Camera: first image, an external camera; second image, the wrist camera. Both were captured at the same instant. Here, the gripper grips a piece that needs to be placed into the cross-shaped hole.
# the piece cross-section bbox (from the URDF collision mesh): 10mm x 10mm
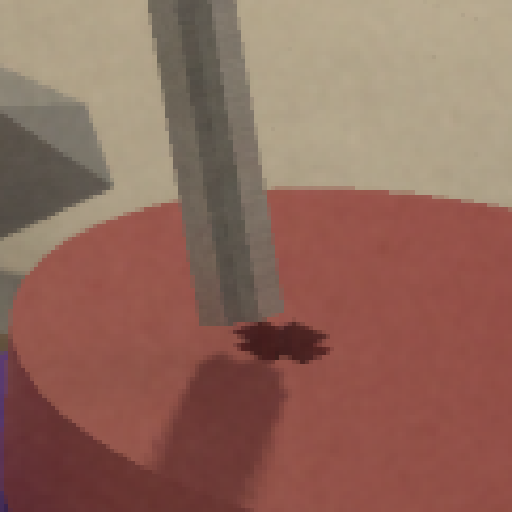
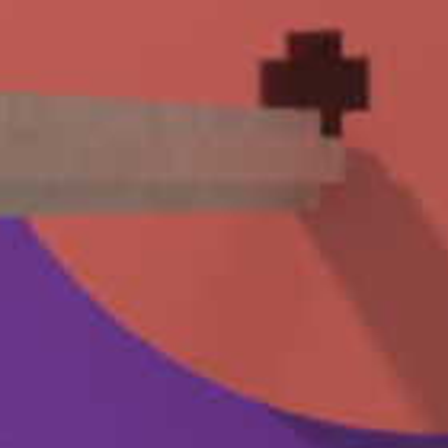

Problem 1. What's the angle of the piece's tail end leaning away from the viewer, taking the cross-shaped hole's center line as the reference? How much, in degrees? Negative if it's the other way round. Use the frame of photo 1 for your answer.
14
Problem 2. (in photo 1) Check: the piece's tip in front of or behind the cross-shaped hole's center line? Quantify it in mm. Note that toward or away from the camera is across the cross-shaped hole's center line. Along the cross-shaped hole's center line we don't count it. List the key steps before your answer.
Tip at x=241, y=316, cross-shaped hole at x=281, y=340
Gap along the axis ≈ 5.3 mm
Pushed straight in, it lands at x=237, y=356
Its miss has a component of 20.1 px toward the viewer
Scale that way ≈ 3.5 px/mm
Offset = 20.1 / 3.5 = 5.7 mm
Answer: 5.7 mm in front
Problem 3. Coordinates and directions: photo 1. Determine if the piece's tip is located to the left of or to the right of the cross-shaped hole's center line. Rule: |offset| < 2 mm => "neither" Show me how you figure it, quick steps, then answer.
Tip at x=241, y=316, cross-shaped hole at x=281, y=340
Gap along the axis ≈ 5.3 mm
Pushed straight in, it lands at x=237, y=356
Its miss has a component of 42.7 px to the left
Scale that way ≈ 8.23 px/mm
Offset = 42.7 / 8.23 = 5.2 mm
Answer: Left
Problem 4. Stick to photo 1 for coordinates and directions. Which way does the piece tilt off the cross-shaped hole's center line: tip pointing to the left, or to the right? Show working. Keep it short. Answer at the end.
Tip at x=241, y=316
30 mm back along its center line: x=201, y=68
If it were straight, that would be at x=265, y=77
The difference has a component of 66.0 px to the left
At about 8.61 px/mm, that's 66.0 / 8.61 = 7.7 mm
Its tail end leans asin(7.7 / 30) = 15° that way, so its tip points to the right
Answer: Right
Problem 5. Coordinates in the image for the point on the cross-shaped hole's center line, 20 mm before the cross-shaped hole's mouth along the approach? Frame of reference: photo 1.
x=298, y=189
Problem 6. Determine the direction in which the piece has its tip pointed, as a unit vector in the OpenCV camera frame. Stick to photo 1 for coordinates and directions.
[0.15, 0.98, 0.09]
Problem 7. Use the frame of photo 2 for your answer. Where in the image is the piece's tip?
x=300, y=160
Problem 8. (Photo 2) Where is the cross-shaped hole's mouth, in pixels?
x=314, y=86
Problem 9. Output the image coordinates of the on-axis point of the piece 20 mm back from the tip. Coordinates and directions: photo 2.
x=193, y=158
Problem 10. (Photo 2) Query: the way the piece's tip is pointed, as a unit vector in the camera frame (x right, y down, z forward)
[0.66, -0.02, 0.76]
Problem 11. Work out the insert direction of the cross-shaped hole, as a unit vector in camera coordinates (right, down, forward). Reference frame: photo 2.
[0.36, -0.04, 0.93]
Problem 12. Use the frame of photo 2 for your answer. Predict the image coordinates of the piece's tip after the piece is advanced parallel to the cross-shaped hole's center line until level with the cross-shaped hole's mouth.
x=309, y=160
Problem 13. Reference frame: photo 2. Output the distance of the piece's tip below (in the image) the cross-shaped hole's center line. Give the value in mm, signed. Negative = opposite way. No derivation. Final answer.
7.7
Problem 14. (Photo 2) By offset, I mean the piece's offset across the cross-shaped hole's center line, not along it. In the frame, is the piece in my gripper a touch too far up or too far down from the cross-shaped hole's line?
down
